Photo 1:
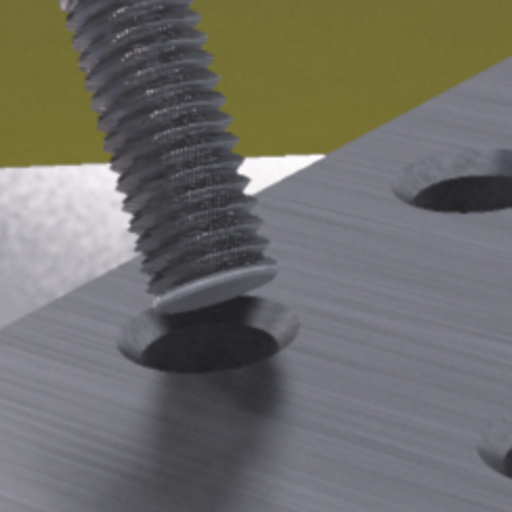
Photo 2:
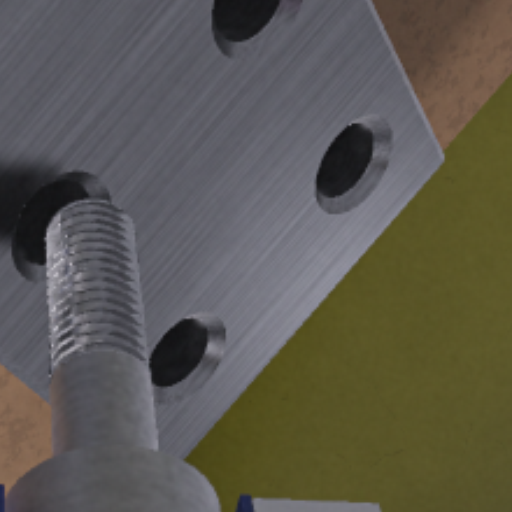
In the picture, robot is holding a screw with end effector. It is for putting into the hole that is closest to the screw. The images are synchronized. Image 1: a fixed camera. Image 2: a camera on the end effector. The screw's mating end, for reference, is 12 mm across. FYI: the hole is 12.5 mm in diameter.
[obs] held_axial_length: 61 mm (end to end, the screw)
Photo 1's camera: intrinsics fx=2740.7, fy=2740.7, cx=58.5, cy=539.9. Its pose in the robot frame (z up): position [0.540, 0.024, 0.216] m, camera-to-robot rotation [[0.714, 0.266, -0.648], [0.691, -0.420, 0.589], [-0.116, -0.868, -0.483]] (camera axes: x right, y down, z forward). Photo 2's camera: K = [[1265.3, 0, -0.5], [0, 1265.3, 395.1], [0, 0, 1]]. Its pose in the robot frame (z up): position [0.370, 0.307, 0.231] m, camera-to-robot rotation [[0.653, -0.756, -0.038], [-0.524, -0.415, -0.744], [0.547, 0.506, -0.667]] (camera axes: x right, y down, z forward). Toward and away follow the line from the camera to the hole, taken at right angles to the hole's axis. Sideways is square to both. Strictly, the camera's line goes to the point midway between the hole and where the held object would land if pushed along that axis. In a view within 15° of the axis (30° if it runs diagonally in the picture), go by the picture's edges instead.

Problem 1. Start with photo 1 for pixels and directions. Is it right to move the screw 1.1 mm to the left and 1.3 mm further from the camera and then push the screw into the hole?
No. Tilt the screw's rear end 11° to the right and 33° nearer to the camera, pivoting on its tip. Then make that move, and slide it straight in.
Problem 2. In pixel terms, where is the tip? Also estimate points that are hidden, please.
[216, 294]
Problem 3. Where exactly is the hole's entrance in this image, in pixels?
[207, 332]
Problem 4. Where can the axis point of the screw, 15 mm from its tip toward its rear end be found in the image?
[167, 133]
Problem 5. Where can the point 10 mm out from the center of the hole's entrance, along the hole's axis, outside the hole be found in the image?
[197, 229]
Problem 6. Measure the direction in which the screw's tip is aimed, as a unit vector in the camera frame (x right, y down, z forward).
[0.29, 0.96, -0.08]
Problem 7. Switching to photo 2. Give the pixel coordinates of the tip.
[90, 233]
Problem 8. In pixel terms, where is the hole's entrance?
[62, 229]
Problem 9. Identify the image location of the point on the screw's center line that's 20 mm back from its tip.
[97, 334]
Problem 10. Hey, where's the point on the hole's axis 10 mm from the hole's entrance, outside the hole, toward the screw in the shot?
[107, 261]
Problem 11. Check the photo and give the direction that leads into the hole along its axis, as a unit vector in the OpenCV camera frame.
[-0.55, -0.51, 0.67]
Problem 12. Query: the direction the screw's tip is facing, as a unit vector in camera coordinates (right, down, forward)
[0.01, -0.70, 0.72]
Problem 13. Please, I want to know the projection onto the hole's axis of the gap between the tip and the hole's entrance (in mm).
4.3
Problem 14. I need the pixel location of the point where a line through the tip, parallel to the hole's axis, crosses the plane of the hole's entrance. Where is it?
[71, 220]
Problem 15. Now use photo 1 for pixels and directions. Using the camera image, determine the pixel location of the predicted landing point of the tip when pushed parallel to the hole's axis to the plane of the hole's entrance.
[220, 337]
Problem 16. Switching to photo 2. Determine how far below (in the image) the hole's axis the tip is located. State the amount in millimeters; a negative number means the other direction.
-1.7
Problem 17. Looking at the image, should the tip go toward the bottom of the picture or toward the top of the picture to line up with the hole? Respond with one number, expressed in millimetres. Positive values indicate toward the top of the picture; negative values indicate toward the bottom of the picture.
-1.7
